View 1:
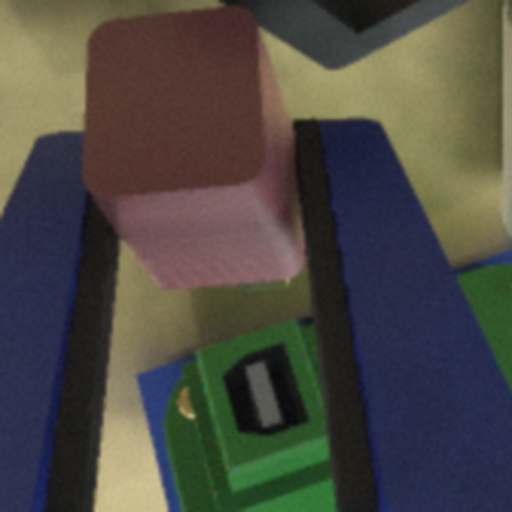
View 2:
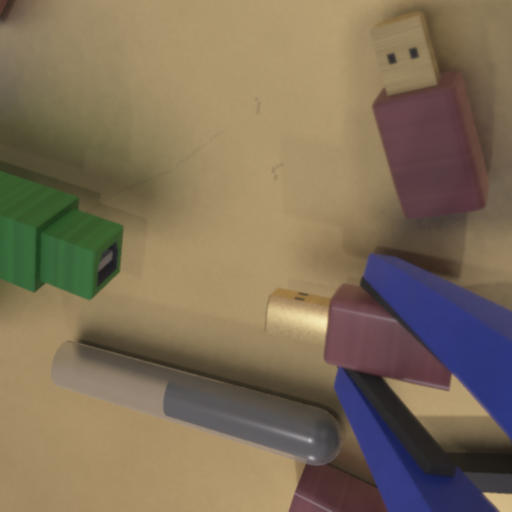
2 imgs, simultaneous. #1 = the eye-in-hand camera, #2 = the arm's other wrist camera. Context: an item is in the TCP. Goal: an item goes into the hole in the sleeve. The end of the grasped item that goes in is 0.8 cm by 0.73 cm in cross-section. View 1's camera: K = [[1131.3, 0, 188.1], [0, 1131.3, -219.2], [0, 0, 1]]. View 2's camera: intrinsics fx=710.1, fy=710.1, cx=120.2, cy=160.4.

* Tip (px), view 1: (248, 246)
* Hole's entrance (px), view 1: (263, 392)
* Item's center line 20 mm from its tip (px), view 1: (207, 167)
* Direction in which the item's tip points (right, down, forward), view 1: [0.20, 0.62, 0.76]
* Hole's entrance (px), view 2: (108, 262)
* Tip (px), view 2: (271, 308)
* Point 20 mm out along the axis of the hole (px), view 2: (193, 294)
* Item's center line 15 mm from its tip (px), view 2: (348, 324)
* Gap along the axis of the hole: 34.7 mm
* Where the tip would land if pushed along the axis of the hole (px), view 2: (119, 253)
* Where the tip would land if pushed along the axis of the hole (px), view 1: (252, 344)
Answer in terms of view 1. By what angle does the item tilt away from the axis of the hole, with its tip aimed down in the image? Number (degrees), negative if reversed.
-0.4
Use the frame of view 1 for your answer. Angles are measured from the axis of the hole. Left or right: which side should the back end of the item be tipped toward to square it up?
Right
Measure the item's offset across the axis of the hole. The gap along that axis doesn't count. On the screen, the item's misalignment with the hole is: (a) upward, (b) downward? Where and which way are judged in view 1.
(a) upward
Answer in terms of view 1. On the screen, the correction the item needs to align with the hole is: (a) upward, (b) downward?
(b) downward
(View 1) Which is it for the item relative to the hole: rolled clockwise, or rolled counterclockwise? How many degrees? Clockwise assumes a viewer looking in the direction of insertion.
14.9° clockwise
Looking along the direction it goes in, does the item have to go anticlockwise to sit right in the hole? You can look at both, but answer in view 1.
Yes
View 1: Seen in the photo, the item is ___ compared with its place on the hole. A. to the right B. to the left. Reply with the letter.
B
